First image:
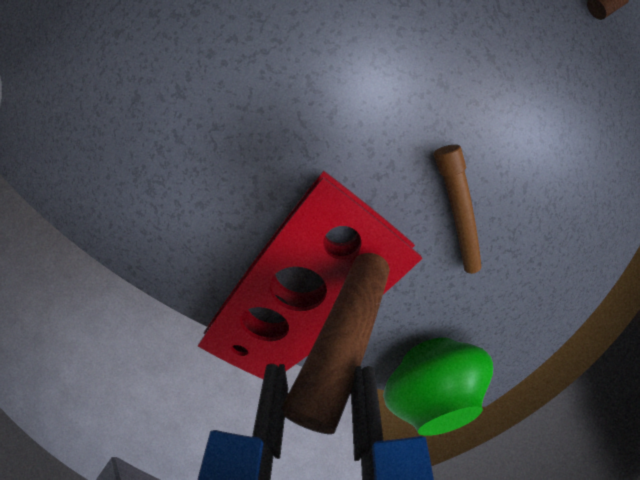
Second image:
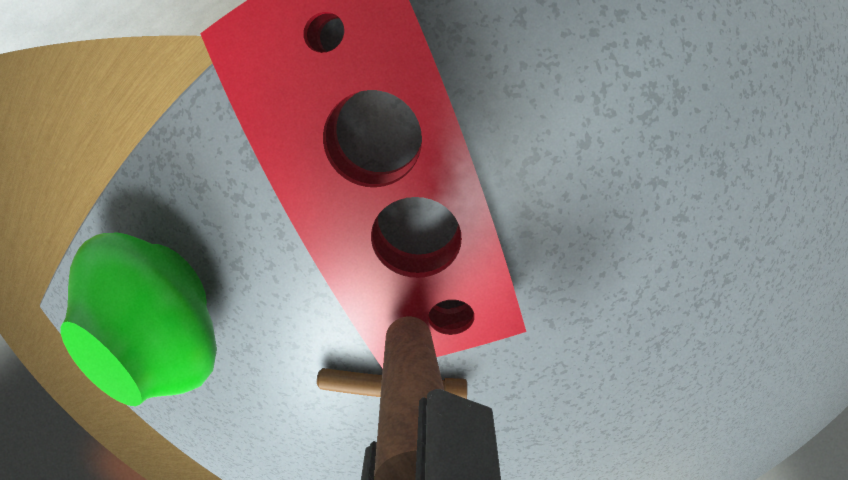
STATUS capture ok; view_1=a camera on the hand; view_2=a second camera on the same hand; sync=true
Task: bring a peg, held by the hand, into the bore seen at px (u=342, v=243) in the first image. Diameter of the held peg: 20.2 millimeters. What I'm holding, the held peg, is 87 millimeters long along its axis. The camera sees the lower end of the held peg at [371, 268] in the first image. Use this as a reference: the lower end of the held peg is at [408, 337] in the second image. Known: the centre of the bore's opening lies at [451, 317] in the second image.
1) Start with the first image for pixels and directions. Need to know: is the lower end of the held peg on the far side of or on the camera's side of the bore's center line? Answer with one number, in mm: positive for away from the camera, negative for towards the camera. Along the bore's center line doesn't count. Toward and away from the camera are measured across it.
+16
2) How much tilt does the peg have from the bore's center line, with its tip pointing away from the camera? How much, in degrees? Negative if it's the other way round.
-1
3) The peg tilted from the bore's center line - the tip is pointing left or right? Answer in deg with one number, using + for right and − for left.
+21
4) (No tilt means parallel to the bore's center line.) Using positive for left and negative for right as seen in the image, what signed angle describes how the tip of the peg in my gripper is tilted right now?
-21°
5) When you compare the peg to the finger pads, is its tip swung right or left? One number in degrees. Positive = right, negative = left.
+20
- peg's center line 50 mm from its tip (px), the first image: [342, 341]
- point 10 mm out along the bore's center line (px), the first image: [343, 252]
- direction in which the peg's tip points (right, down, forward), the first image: [0.37, -0.52, 0.77]
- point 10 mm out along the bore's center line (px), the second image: [452, 333]
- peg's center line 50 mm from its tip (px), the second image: [412, 398]
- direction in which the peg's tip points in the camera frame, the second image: [-0.07, -0.12, 0.99]
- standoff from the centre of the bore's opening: 5 mm
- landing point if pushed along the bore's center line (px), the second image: [409, 329]
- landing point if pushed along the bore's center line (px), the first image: [369, 262]
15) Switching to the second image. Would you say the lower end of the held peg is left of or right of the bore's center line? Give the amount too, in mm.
left, 19 mm
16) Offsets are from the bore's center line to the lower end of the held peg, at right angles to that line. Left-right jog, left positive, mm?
-19 mm
